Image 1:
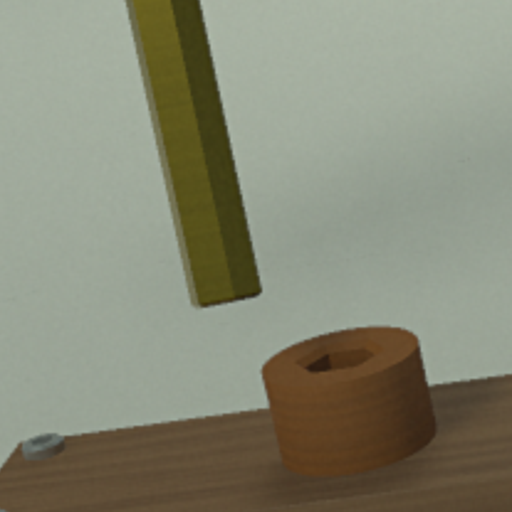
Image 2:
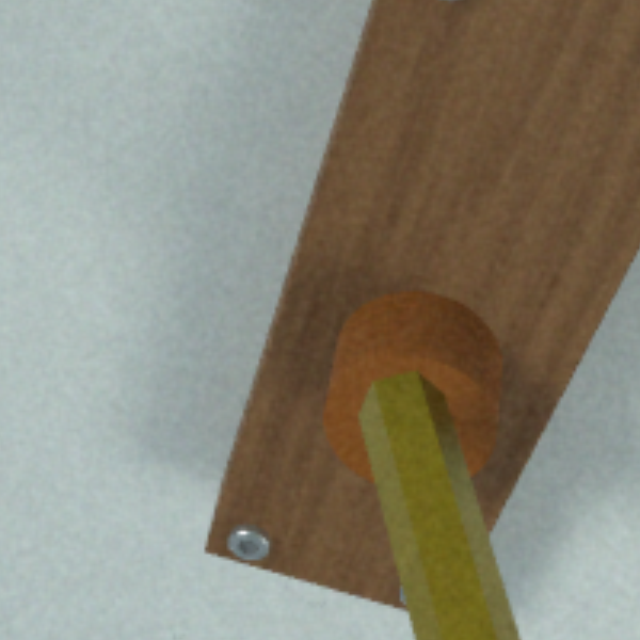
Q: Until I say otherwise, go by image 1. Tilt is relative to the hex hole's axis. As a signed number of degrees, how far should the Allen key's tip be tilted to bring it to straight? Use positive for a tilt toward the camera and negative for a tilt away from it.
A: -16°
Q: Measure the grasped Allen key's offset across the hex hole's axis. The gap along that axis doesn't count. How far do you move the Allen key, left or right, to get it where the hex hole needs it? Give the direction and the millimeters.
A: 12 mm right
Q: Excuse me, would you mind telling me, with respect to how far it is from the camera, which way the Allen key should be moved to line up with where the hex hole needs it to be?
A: Farther from the camera
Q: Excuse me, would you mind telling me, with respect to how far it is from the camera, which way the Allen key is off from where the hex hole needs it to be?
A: Too near the camera
